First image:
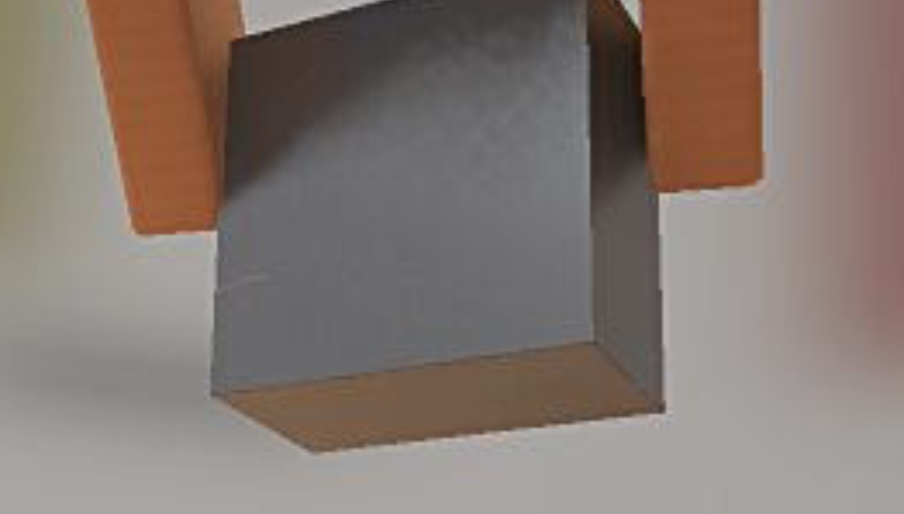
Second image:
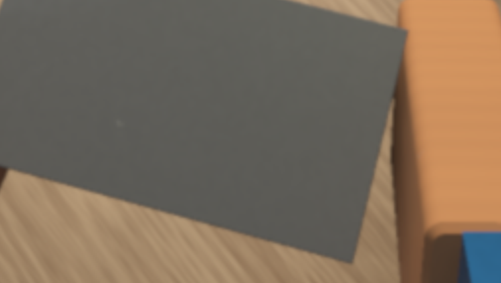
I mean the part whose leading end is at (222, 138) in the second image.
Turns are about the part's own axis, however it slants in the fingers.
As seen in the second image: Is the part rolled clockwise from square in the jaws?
Yes
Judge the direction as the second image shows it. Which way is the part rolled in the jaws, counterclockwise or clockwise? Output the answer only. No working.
Clockwise
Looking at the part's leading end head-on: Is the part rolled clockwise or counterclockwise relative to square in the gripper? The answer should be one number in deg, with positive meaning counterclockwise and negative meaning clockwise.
13.9
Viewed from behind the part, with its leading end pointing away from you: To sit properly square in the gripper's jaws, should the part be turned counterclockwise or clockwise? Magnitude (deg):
13.9 deg counterclockwise
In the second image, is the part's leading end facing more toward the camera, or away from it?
Away
